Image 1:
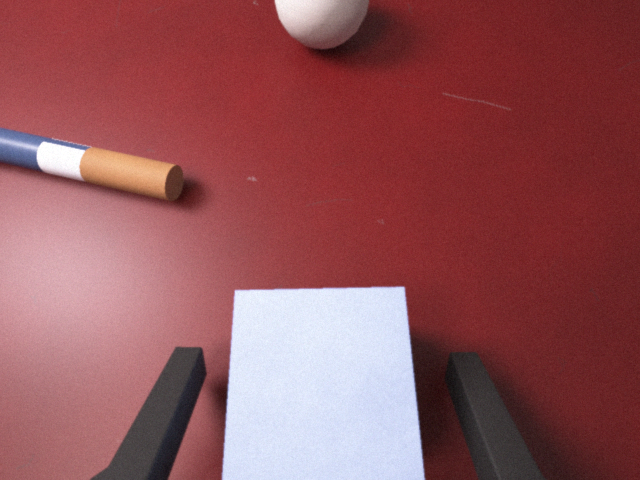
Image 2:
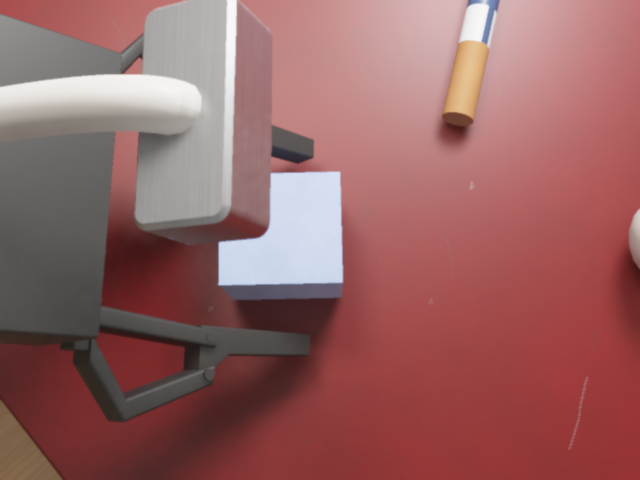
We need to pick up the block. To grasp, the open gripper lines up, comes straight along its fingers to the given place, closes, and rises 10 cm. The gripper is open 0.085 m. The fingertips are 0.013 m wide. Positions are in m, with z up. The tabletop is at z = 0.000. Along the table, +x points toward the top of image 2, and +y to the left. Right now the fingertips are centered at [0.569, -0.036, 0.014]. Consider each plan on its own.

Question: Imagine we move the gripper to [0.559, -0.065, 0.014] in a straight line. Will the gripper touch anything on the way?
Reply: No

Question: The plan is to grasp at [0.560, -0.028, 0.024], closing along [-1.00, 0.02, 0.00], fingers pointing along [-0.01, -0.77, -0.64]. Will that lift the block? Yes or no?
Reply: Yes

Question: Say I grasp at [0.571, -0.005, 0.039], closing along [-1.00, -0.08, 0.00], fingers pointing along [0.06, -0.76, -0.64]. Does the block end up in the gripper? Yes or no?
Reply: Yes

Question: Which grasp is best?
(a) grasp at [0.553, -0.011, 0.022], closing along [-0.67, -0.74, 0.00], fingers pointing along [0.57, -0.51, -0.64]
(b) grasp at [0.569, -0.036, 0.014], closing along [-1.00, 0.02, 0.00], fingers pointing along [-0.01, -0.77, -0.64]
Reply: (b)
